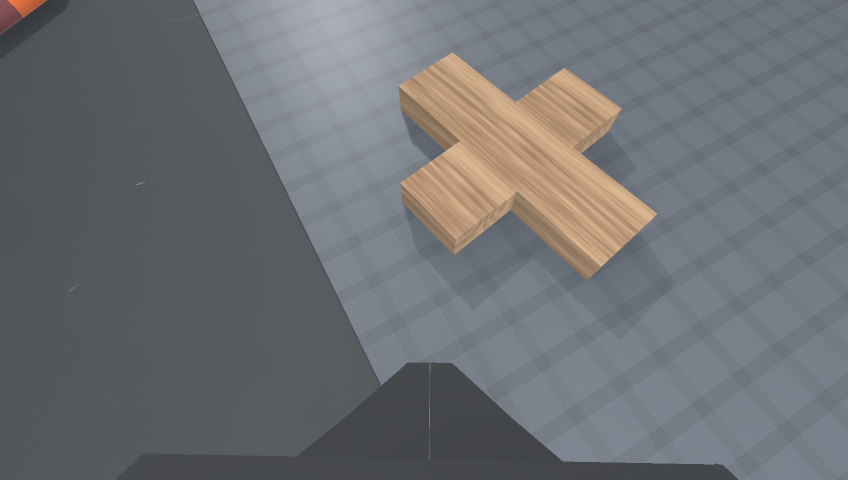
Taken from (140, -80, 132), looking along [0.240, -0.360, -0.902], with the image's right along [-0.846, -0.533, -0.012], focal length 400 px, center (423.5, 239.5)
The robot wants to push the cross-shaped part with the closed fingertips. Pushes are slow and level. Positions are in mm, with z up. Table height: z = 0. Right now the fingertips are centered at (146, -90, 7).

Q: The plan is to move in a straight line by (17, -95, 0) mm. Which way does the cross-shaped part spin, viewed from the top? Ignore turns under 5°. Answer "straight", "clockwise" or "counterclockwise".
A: straight

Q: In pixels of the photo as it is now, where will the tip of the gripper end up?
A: (521, 146)

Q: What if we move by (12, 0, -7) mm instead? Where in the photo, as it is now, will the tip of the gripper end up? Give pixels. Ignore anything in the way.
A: (396, 368)

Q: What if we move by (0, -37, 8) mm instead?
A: (492, 278)

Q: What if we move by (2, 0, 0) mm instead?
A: (424, 385)

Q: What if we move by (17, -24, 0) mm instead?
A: (424, 292)

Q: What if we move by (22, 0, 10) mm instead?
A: (364, 342)
